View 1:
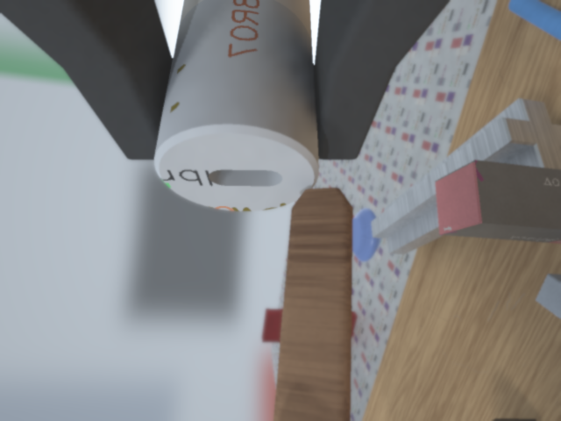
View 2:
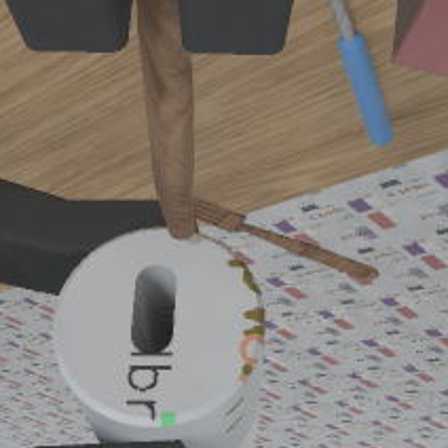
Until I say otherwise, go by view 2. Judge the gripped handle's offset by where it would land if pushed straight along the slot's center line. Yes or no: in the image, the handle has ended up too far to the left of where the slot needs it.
No
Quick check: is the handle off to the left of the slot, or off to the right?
It's off to the right.
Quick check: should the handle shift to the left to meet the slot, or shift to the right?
It should shift to the left.
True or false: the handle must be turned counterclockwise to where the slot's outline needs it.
False
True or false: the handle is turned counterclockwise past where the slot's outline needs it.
True
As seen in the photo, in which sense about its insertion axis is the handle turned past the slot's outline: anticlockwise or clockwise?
anticlockwise
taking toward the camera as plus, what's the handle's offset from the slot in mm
-14.8 mm
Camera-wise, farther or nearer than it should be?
Farther
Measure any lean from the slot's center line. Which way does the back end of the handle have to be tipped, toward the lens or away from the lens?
Away from the lens
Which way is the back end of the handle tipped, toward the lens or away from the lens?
Toward the lens
